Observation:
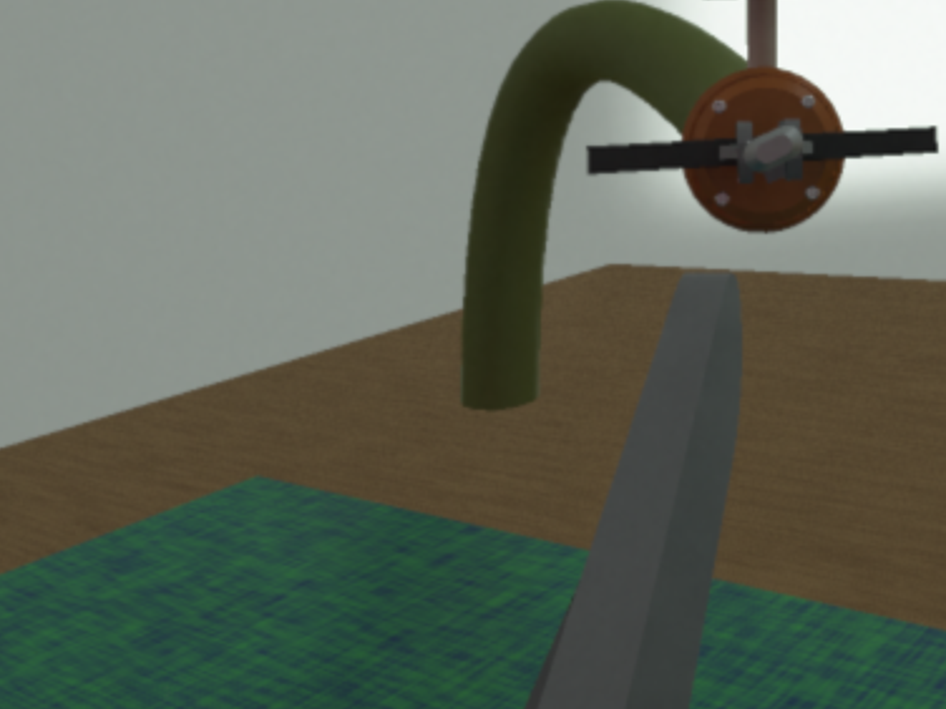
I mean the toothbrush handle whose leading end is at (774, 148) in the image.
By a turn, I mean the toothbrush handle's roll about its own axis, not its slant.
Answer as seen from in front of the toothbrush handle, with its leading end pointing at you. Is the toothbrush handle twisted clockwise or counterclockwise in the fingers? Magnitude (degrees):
22.6° counterclockwise
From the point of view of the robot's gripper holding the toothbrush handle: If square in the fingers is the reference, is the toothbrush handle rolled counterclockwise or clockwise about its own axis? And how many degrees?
22.6° clockwise
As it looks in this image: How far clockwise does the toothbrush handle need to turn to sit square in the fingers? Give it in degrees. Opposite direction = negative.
22.6
